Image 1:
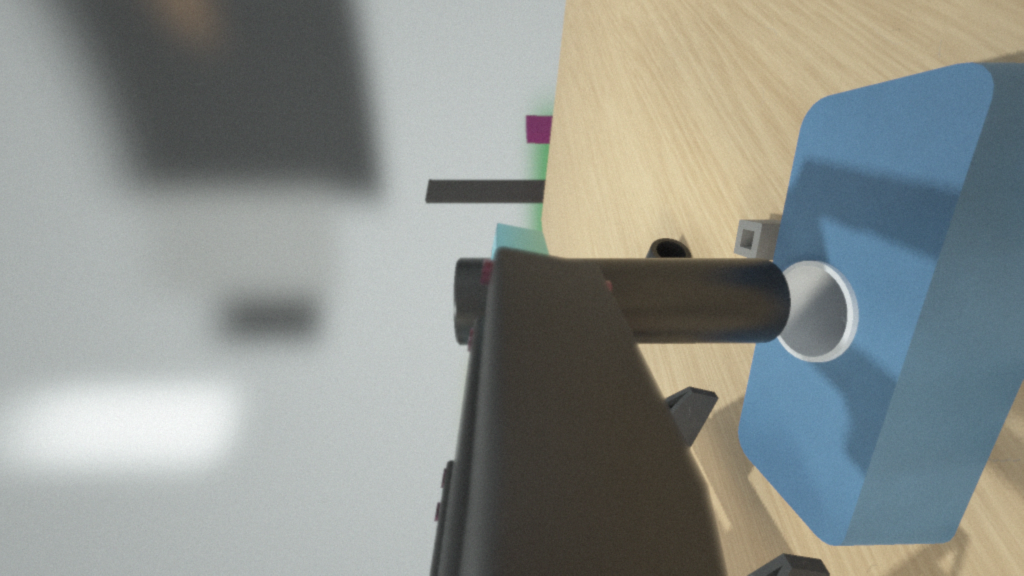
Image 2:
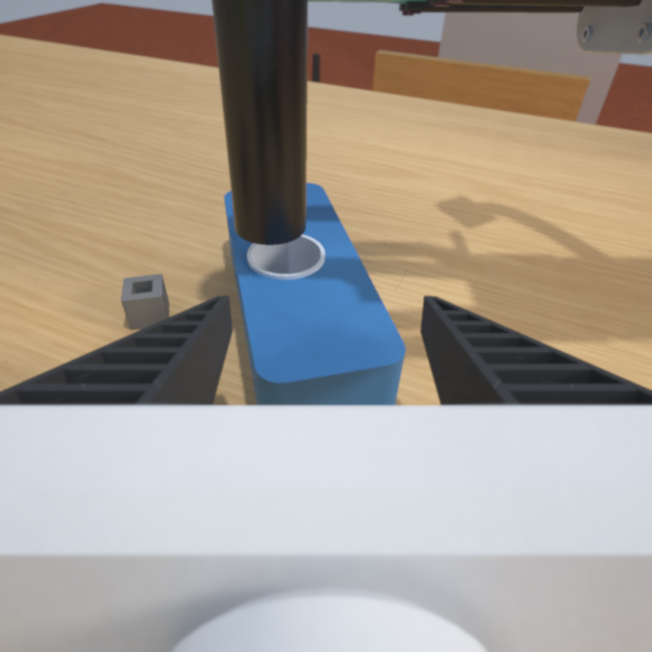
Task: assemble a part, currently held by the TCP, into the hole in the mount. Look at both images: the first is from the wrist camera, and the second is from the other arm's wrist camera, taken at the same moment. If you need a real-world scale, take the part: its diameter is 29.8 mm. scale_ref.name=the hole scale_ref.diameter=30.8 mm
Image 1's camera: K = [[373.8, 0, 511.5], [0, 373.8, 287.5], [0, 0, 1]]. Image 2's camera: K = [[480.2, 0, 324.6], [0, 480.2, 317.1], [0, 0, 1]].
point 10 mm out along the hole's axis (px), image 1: (777, 311)
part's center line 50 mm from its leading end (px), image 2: (264, 101)
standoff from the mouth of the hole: 13 mm
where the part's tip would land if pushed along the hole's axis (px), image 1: (794, 300)

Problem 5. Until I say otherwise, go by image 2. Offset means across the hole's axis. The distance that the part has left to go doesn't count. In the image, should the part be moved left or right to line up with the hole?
Right

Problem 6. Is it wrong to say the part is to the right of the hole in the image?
Yes
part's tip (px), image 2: (270, 226)

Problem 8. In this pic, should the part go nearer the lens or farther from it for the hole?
Nearer

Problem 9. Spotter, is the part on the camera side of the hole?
No
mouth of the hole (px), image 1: (805, 311)
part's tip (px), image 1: (757, 300)

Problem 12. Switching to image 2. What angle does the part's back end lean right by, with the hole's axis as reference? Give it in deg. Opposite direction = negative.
1
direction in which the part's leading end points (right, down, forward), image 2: [-0.03, 0.76, 0.65]
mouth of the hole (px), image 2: (286, 253)
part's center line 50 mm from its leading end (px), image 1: (617, 301)
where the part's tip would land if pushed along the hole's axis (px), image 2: (272, 252)

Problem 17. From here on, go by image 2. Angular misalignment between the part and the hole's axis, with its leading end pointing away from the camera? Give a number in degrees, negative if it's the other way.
-1
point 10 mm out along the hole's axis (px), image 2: (285, 233)

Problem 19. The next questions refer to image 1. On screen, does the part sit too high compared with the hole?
Yes
